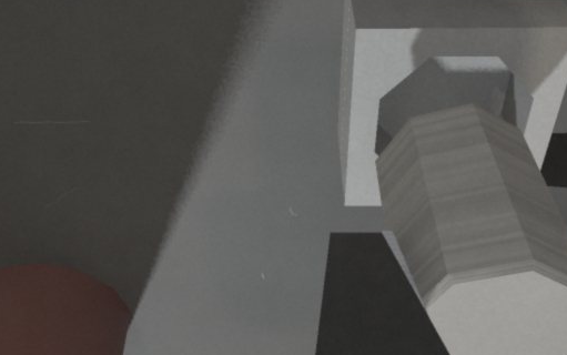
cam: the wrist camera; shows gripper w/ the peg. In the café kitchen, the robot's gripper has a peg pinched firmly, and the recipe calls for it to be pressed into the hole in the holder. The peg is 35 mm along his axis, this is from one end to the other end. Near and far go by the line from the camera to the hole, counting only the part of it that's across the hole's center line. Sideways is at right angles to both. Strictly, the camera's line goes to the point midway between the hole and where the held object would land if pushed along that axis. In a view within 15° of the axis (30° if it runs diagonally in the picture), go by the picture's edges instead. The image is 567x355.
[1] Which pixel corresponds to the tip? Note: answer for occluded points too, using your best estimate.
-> [448, 165]

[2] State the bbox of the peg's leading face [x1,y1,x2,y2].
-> [381, 107, 515, 215]

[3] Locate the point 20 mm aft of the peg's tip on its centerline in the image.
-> [472, 249]

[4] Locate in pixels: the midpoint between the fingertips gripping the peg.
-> [478, 276]

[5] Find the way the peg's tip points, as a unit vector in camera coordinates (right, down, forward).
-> [0.03, -0.67, 0.74]

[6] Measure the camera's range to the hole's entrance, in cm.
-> 11.7 cm

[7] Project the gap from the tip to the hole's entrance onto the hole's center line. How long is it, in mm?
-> 10.4 mm

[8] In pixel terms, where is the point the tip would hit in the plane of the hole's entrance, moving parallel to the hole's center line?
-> [437, 132]

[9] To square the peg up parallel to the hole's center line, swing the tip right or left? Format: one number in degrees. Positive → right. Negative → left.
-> -1

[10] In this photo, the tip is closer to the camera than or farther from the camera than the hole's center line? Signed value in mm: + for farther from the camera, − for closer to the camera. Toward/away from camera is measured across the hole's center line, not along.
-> 0.2

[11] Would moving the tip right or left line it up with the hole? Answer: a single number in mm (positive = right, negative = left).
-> 2.5

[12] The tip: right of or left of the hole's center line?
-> Left

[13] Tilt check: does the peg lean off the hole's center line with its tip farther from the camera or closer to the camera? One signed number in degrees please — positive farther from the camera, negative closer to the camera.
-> -1
